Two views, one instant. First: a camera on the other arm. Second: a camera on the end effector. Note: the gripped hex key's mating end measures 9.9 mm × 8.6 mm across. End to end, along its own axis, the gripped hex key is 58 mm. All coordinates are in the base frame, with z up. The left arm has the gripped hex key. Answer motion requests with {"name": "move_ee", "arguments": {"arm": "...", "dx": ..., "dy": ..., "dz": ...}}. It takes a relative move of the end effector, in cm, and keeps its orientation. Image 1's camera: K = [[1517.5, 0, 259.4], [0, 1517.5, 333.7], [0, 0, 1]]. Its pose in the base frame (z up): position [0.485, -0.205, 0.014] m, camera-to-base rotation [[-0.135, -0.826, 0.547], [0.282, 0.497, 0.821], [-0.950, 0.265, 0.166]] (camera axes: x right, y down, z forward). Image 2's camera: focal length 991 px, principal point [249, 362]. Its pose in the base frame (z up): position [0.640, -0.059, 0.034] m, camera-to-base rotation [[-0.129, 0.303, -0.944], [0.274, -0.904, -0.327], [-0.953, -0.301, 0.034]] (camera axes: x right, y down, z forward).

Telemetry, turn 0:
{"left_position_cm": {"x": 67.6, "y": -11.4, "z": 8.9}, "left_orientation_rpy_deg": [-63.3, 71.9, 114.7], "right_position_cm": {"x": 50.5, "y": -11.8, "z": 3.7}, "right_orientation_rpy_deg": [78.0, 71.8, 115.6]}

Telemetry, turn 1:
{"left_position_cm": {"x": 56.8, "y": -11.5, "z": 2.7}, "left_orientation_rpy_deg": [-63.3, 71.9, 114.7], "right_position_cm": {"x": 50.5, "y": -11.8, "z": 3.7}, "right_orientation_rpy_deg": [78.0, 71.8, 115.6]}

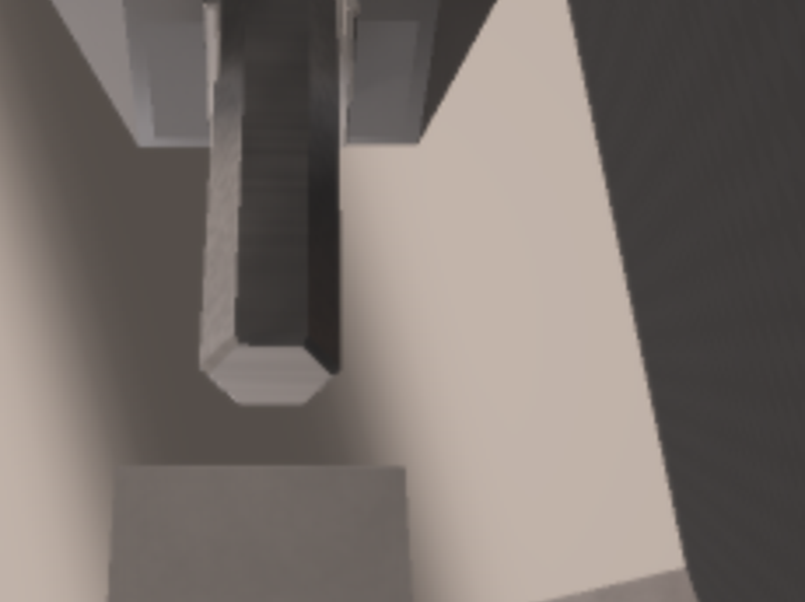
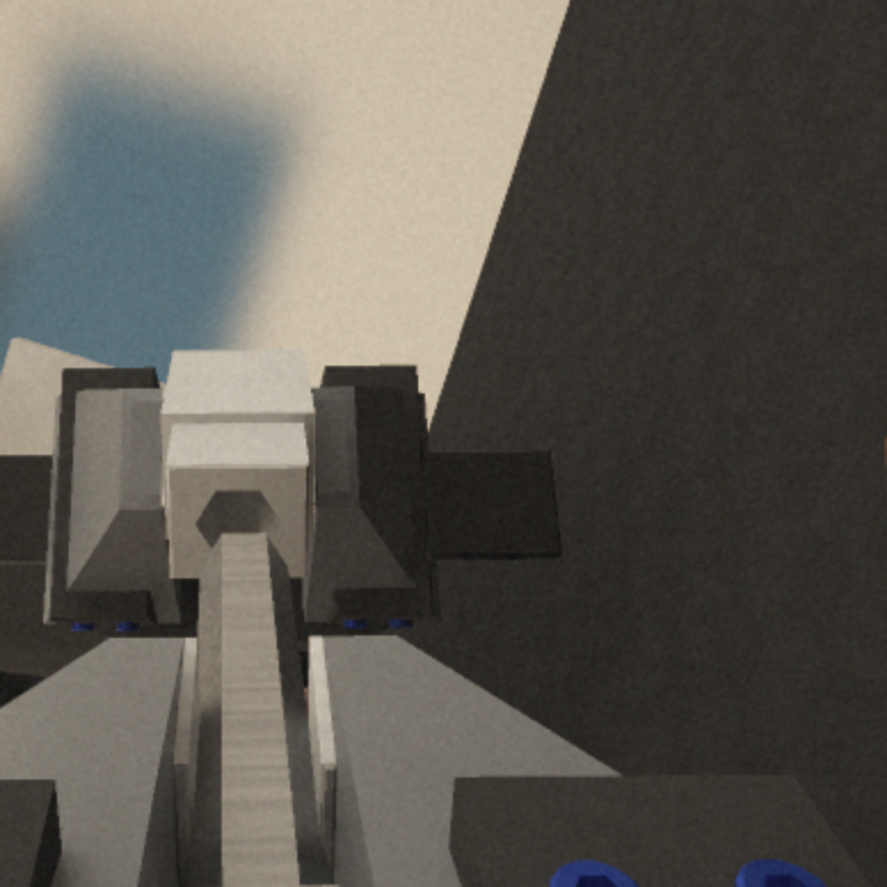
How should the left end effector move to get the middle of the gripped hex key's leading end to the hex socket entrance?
{"name": "move_ee", "arguments": {"arm": "left", "dx": -1.1, "dy": -0.1, "dz": 0.2}}
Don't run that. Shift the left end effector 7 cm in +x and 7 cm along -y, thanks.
{"name": "move_ee", "arguments": {"arm": "left", "dx": 7.0, "dy": -7.0, "dz": 0.0}}
